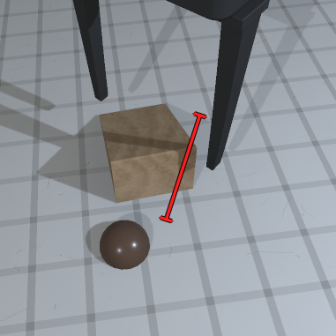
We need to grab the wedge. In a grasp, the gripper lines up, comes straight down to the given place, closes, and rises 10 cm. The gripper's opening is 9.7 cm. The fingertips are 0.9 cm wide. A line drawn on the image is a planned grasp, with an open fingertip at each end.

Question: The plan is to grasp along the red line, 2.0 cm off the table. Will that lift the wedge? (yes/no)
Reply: no
